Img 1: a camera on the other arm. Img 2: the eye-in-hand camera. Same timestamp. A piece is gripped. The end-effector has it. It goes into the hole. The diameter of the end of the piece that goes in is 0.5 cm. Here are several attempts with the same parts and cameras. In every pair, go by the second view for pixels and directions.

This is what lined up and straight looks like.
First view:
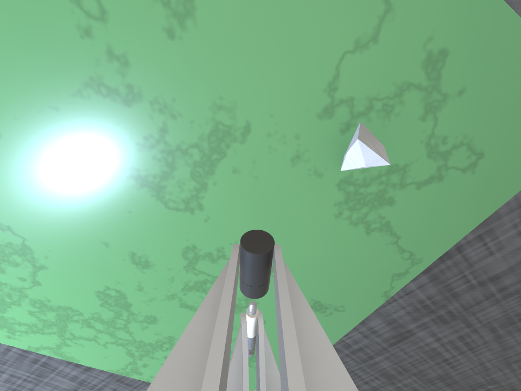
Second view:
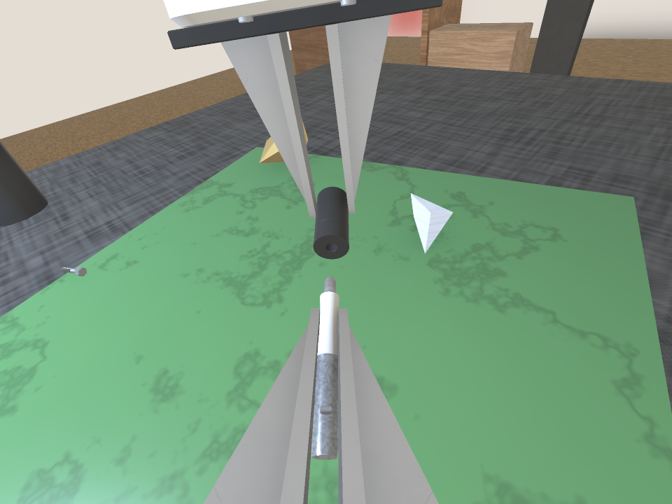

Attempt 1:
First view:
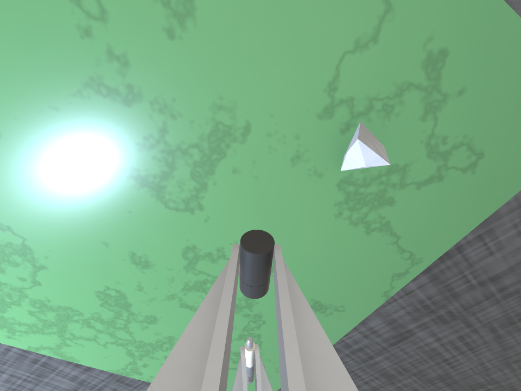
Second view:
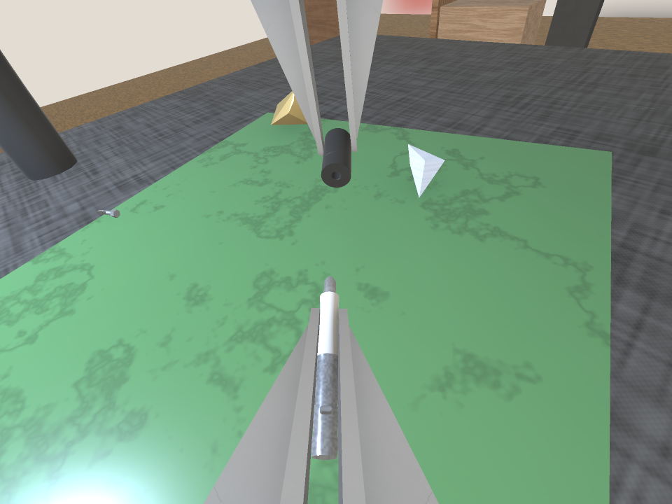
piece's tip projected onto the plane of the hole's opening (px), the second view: (336, 178)
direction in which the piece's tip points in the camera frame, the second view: [0.02, -0.75, 0.66]

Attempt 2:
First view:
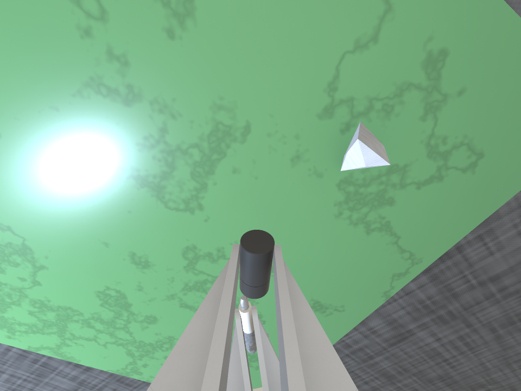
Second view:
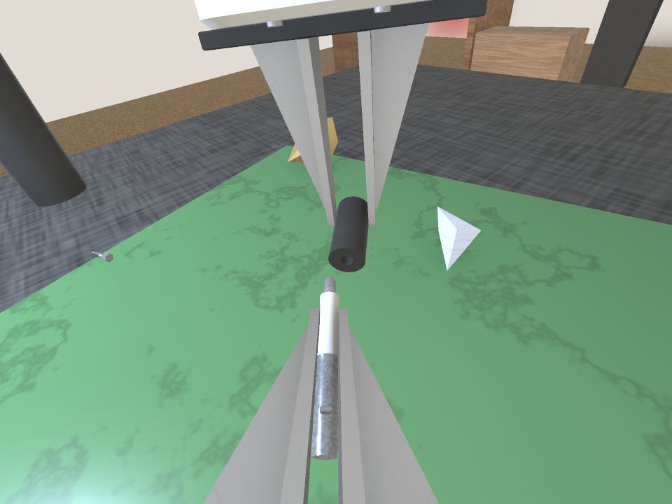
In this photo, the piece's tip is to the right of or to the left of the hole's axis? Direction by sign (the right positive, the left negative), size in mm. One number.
-6.0
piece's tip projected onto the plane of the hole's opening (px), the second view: (333, 259)
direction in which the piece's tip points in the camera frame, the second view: [0.02, -0.75, 0.66]

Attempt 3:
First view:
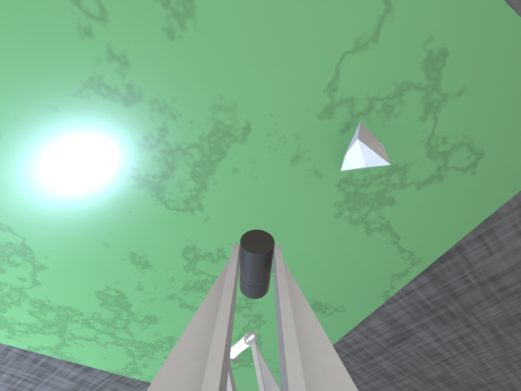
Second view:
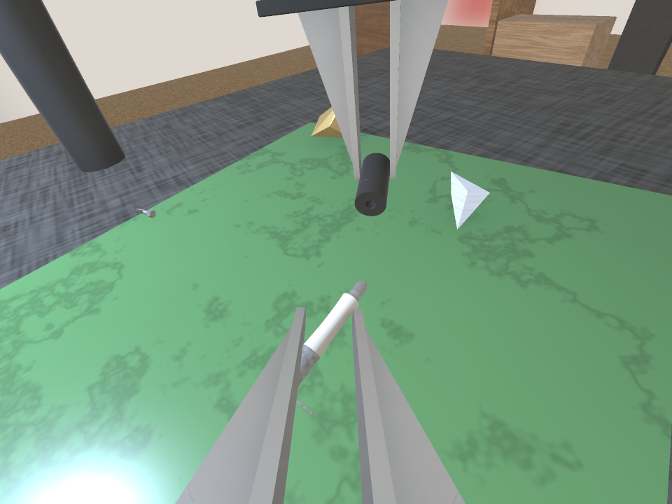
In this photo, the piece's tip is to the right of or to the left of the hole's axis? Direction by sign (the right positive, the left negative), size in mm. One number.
2.7
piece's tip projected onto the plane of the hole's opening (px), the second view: (375, 201)
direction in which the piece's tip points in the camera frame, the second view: [0.59, -0.67, 0.45]
